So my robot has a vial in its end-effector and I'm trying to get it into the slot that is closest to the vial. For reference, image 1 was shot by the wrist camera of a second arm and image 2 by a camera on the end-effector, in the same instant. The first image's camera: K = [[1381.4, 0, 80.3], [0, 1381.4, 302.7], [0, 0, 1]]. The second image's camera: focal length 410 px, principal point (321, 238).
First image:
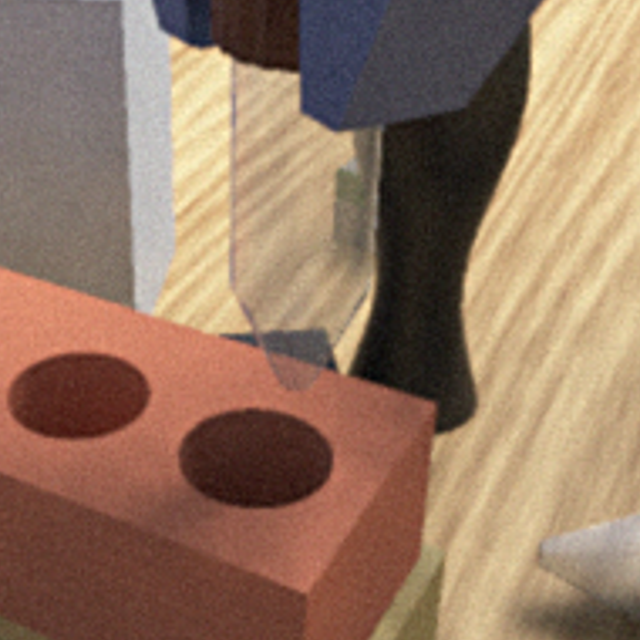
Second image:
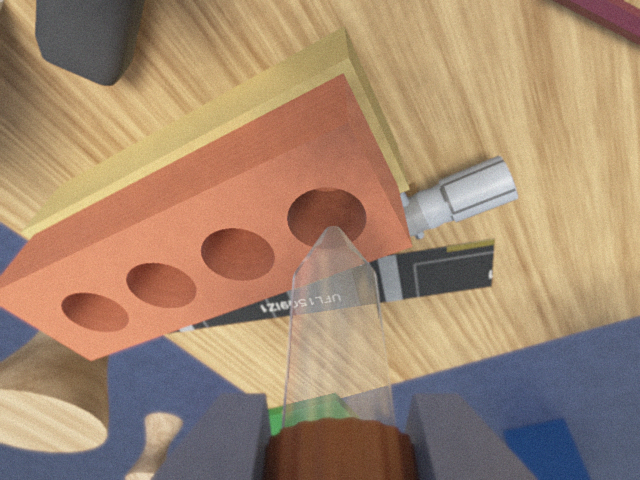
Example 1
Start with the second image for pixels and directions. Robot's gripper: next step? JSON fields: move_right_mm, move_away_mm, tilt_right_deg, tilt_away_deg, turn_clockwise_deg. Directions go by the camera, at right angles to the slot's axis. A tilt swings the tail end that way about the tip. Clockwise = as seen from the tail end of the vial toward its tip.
{"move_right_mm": -1.5, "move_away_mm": 5.2, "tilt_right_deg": 0, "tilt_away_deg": 0, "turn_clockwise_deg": 0}
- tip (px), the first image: (296, 381)
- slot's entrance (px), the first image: (255, 456)
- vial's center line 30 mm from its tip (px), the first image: (303, 176)
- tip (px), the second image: (333, 232)
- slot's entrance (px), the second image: (326, 220)
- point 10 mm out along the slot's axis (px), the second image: (327, 246)
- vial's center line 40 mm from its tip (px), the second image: (337, 399)
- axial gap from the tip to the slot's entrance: 11.1 mm
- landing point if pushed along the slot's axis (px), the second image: (332, 203)
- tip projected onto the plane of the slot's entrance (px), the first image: (293, 447)
